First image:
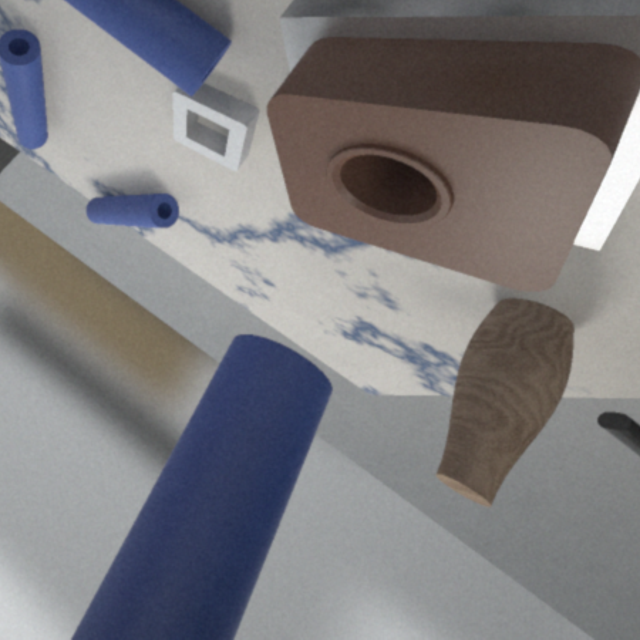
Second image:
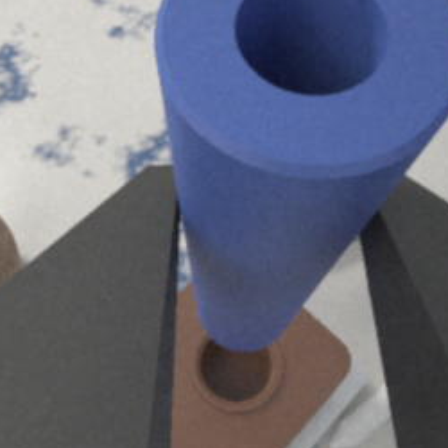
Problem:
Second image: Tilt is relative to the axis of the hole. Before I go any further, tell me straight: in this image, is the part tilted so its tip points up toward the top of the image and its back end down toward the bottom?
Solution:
Yes

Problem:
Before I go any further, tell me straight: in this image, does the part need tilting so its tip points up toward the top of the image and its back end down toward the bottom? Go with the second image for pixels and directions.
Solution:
No
